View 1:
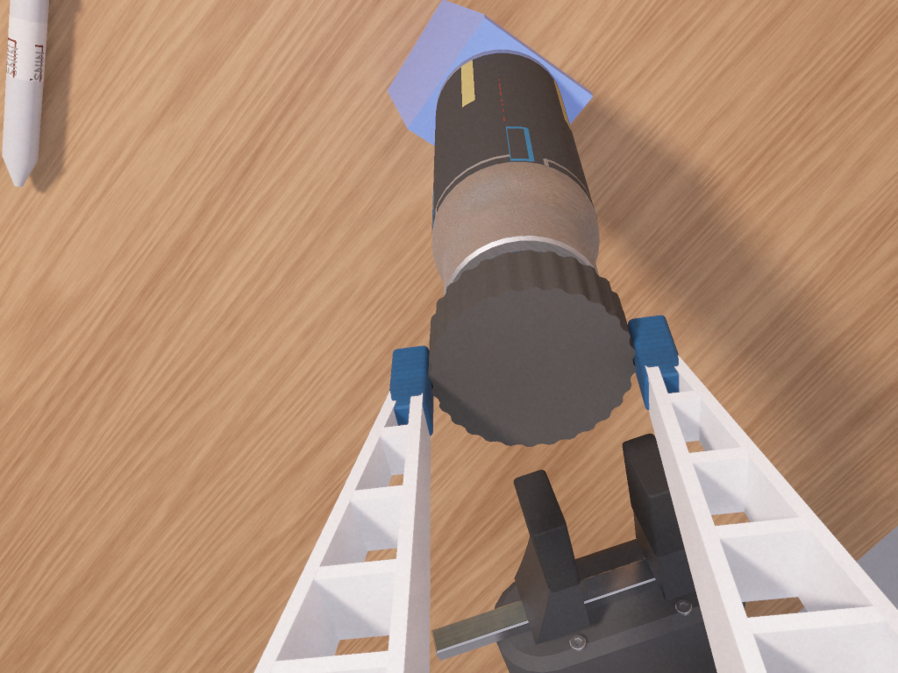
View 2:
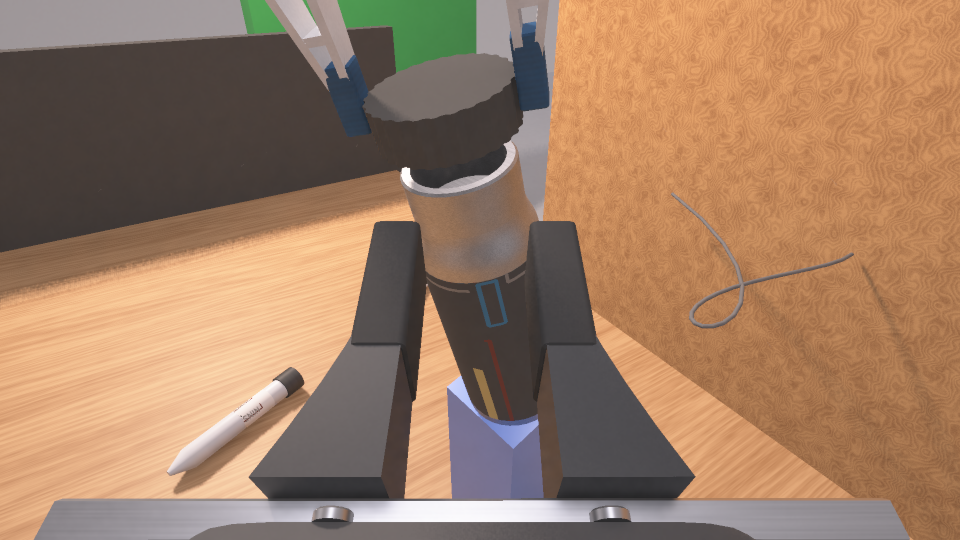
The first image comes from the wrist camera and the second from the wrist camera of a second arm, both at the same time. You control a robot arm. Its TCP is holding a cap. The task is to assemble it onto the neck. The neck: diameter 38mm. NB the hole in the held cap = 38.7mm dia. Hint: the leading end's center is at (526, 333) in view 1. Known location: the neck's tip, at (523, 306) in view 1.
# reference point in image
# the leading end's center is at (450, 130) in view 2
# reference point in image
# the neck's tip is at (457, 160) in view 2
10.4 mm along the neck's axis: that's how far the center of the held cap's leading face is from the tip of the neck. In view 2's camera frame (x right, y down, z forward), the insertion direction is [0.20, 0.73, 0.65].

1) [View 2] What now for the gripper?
It's lined up and straight, so push it straight on.
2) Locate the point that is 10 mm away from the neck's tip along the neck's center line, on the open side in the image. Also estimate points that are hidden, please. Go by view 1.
(526, 332)
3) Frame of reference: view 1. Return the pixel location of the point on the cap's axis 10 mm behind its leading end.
(530, 361)
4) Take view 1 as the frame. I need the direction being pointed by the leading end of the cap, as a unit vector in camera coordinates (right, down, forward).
[0.00, -0.61, 0.80]
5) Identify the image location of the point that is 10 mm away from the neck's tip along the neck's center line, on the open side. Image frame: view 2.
(450, 131)
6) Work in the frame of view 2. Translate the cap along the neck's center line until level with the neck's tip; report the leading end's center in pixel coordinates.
(458, 160)
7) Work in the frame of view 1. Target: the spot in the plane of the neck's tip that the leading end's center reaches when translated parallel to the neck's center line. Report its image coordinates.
(523, 307)
